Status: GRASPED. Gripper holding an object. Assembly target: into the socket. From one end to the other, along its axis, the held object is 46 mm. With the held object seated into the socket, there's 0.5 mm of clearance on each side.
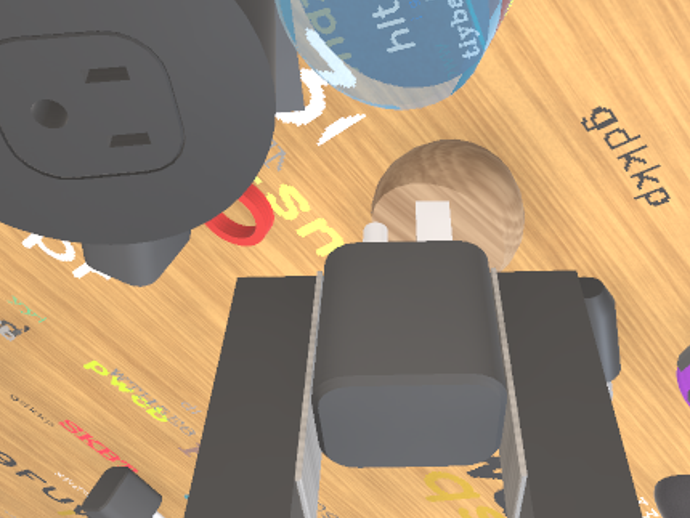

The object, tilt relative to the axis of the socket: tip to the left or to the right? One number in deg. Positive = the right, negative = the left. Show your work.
Tip at x=405, y=229
30 mm back along its center line: x=408, y=346
If it were straight, that would be at x=428, y=349
The difference has a component of 20.7 px to the left
At about 5.85 px/mm, that's 20.7 / 5.85 = 3.5 mm
Its rear end leans asin(3.5 / 30) = 7° that way, so its tip points to the right
Answer: +7

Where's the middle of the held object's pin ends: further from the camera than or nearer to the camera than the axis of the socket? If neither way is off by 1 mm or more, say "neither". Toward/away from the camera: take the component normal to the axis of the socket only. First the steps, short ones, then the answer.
Tip at x=405, y=229, socket at x=85, y=111
Gap along the axis ≈ 5.6 mm
Pushed straight in, it lands at x=402, y=210
Its miss has a component of 82.3 px further from the camera
Scale that way ≈ 4.37 px/mm
Offset = 82.3 / 4.37 = 18.8 mm
Answer: Further

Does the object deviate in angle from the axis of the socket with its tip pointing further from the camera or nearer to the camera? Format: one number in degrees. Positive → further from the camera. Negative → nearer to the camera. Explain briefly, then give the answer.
Tip at x=405, y=229
30 mm back along its center line: x=408, y=346
If it were straight, that would be at x=428, y=349
The difference has a component of 2.3 px nearer to the camera
At about 3.91 px/mm, that's 2.3 / 3.91 = 0.6 mm
Its rear end leans asin(0.6 / 30) = 1° that way, so its tip points further from the camera
Answer: +1

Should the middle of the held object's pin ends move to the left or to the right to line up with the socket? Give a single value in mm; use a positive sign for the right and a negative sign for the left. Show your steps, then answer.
Tip at x=405, y=229, socket at x=85, y=111
Gap along the axis ≈ 5.6 mm
Pushed straight in, it lands at x=402, y=210
Its miss has a component of 315.7 px to the right
Scale that way ≈ 5.54 px/mm
Offset = 315.7 / 5.54 = 57.0 mm
Answer: -57.0
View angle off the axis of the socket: 36°
